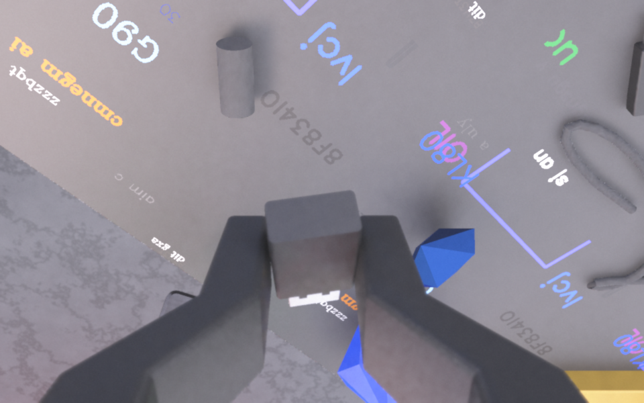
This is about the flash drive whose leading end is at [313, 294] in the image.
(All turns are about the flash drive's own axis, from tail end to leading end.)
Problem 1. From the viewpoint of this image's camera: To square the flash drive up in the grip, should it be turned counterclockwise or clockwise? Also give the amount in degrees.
clockwise, 9 degrees

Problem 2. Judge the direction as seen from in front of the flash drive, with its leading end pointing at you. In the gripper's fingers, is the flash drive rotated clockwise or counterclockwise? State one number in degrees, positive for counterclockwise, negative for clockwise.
-9

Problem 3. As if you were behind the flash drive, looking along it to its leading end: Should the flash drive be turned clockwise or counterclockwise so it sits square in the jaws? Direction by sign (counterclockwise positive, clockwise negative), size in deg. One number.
-9

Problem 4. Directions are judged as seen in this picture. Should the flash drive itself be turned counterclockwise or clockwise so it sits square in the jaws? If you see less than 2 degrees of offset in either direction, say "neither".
clockwise

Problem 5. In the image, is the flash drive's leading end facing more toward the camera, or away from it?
away
